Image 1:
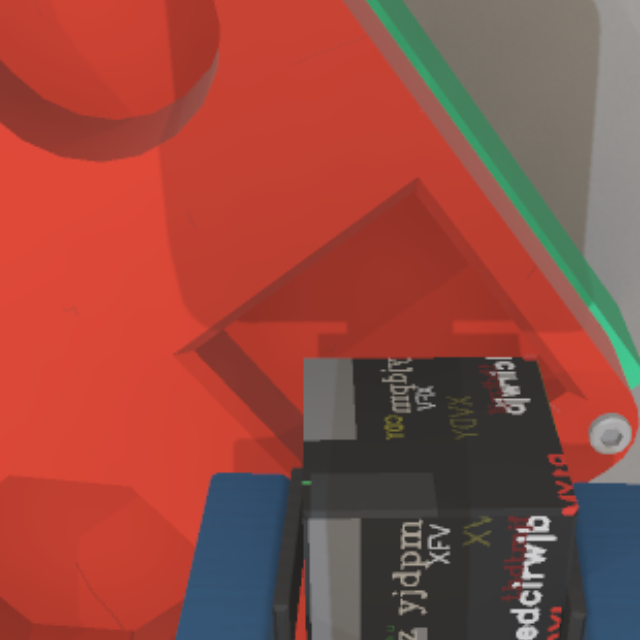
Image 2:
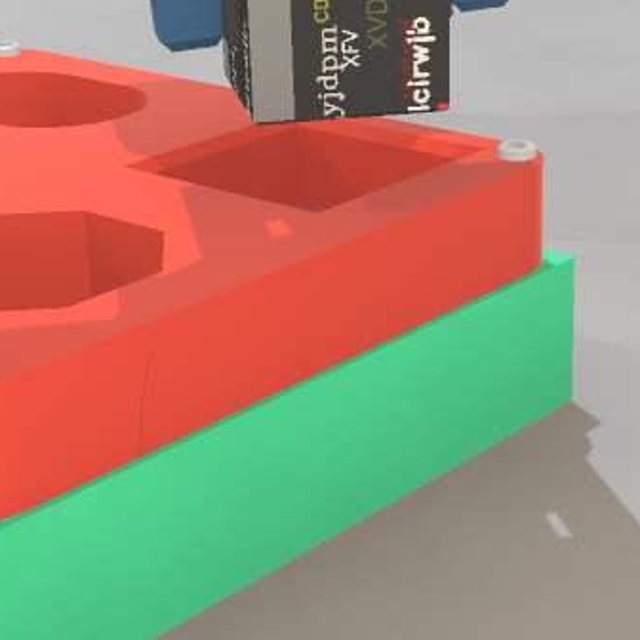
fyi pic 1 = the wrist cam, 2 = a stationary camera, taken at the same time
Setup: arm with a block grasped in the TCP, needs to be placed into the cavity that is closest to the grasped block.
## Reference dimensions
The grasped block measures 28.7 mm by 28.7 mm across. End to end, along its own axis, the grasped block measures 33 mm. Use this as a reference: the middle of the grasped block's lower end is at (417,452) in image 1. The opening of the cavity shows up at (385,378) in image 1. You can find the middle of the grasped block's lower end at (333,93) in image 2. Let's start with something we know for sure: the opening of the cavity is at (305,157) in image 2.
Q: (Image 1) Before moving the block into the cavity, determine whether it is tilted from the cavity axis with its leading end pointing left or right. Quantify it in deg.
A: 0°
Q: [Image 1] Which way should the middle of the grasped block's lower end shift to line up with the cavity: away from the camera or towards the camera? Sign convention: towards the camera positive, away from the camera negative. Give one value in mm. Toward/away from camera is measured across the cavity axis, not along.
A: +5.3
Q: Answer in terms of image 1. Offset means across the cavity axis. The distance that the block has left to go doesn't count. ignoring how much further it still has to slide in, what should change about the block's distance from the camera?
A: make it closer
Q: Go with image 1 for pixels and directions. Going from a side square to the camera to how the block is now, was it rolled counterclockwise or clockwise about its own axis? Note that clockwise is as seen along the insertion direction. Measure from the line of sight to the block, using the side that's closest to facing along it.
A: clockwise
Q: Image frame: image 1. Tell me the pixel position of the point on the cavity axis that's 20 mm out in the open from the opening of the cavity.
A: (392,459)
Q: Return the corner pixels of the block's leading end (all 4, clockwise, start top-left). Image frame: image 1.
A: (308,360), (530,359), (514,535), (313,538)
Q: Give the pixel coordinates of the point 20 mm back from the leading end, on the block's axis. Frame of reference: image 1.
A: (428,546)
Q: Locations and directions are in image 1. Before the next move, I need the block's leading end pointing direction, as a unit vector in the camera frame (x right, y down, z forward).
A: [-0.08, -0.60, 0.80]
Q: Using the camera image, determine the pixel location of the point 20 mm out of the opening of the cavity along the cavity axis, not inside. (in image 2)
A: (300,27)
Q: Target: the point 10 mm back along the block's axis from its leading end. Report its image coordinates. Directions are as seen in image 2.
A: (331,27)
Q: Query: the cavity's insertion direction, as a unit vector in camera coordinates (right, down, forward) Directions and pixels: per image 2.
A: [0.02, 0.90, 0.43]
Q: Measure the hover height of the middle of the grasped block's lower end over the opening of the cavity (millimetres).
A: 10.9
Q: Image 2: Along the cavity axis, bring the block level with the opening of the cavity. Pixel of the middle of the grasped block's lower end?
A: (335,164)
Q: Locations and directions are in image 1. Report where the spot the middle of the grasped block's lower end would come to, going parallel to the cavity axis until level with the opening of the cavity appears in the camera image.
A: (412,410)
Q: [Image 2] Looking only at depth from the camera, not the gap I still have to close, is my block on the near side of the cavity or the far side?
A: It's on the near side.
